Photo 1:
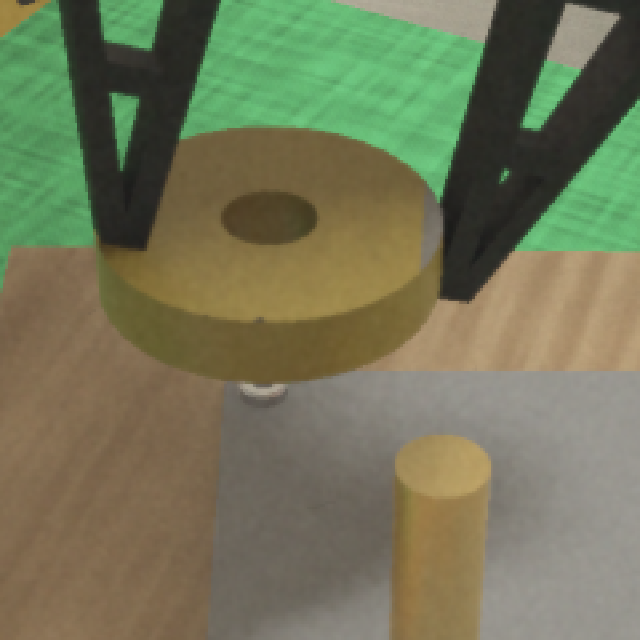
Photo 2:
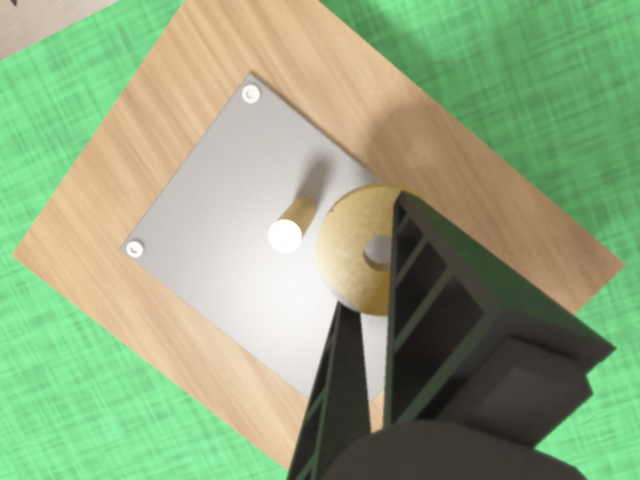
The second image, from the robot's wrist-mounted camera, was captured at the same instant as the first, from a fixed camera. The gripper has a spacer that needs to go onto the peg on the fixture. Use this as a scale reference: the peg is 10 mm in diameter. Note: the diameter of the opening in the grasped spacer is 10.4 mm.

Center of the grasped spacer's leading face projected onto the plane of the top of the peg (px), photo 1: (271, 327)
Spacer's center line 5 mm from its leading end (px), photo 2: (382, 250)
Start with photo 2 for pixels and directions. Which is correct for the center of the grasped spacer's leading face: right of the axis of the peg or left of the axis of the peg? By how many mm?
Right, 29.6 mm
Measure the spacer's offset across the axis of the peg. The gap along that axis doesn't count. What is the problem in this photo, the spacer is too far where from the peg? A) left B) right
B
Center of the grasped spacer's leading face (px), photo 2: (382, 246)
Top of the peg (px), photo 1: (442, 465)
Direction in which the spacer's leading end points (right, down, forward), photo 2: [0.10, -0.24, 0.96]
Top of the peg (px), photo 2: (284, 236)
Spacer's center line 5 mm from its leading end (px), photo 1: (270, 242)
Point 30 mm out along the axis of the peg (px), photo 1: (454, 226)
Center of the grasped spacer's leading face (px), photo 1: (270, 279)
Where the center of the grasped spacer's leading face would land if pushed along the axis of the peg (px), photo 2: (382, 240)
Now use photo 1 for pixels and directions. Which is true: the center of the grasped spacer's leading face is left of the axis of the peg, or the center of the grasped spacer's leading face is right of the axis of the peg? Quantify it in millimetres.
Left, 18.5 mm
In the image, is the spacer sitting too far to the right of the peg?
No
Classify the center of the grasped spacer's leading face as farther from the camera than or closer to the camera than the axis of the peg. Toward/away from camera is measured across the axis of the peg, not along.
Farther
